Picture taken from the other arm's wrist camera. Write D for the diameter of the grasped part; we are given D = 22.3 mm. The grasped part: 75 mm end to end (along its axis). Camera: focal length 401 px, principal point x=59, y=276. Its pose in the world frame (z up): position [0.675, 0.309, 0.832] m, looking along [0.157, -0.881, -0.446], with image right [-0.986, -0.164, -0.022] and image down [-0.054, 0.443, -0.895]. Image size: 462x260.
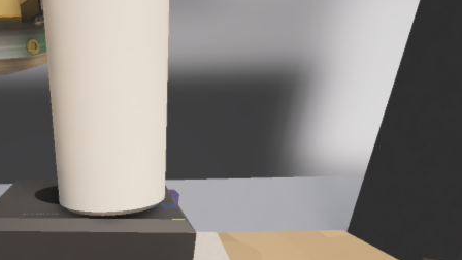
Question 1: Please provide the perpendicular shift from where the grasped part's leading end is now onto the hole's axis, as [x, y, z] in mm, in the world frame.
[7.9, -11.2, -0.4]
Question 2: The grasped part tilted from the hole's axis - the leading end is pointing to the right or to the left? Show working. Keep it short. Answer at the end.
Leading end at x=111, y=202
30 mm back along its center line: x=106, y=43
If it were straight, that would be at x=116, y=42
The difference has a component of 10.1 px to the left
At about 5.42 px/mm, that's 10.1 / 5.42 = 1.9 mm
Its back end leans asin(1.9 / 30) = 4° that way, so its leading end points to the right
=> Right
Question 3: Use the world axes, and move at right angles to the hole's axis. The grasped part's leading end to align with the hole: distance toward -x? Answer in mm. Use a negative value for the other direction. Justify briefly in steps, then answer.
Move to the right ≈ -6.9 mm, along [-1.00, -0.08, 0.00]
Move away from the viewer ≈ 11.8 mm, along [0.08, -1.00, -0.03]
x: -6.9 × -1.0 + 11.8 × 0.08 = 7.8 mm
=> -7.8
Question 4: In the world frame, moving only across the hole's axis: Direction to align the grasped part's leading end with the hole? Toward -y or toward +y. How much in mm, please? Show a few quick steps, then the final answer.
Move to the right ≈ -6.9 mm, along [-1.00, -0.08, 0.00]
Move away from the viewer ≈ 11.8 mm, along [0.08, -1.00, -0.03]
y: -6.9 × -0.08 + 11.8 × -1.0 = -11.2 mm
=> -y, 11.2 mm
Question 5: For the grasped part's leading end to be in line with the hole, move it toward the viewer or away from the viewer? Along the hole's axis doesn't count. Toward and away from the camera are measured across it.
Away
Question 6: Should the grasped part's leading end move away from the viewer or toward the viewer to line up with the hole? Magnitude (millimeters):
Away, 11.8 mm
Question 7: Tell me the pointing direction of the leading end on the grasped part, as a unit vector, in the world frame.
[-0.07, 0.04, -1.00]
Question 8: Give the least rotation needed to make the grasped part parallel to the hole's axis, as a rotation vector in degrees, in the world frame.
[0, -4, 0]
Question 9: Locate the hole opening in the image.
x=81, y=193
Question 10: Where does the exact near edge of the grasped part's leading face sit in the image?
x=112, y=215
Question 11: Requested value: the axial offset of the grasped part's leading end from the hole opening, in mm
0.7 mm
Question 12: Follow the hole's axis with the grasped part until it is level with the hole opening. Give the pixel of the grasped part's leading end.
x=111, y=205
